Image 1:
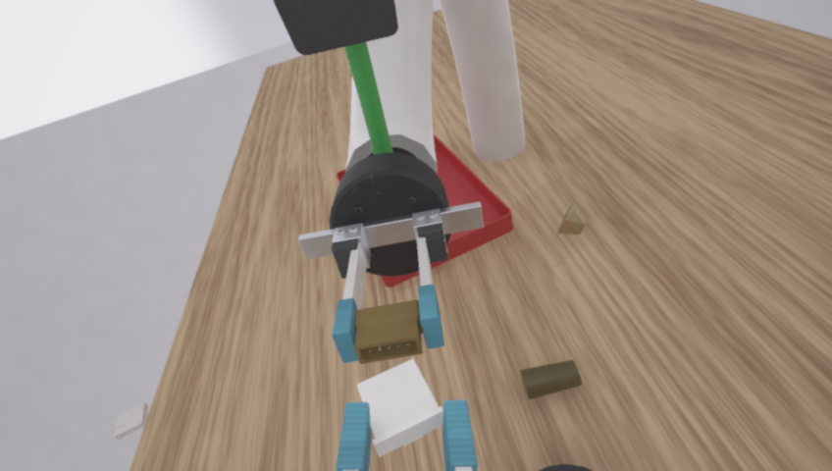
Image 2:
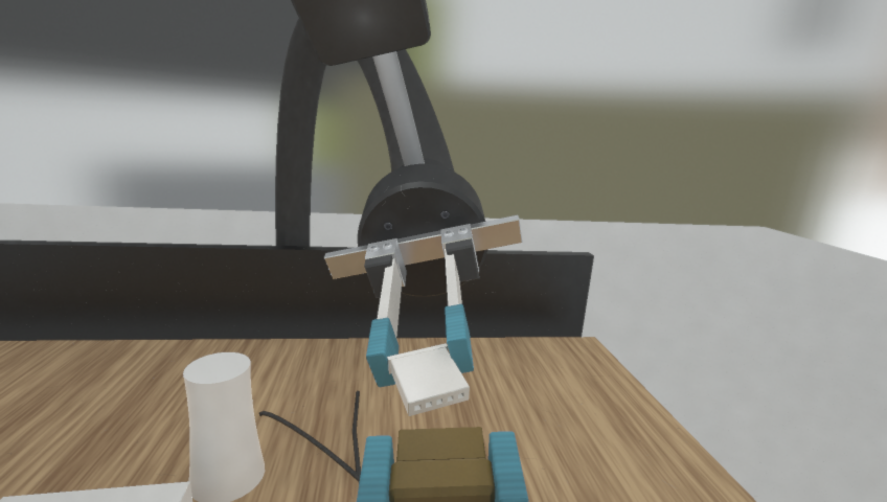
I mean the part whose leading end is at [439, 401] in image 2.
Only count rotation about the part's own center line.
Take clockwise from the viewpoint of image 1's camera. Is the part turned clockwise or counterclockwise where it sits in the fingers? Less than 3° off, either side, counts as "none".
Counterclockwise
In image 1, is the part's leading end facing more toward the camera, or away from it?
Away
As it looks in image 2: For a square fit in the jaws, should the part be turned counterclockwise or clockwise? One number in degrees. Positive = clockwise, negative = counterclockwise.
-12.7
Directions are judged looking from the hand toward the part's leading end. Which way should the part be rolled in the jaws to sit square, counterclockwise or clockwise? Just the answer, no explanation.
Clockwise
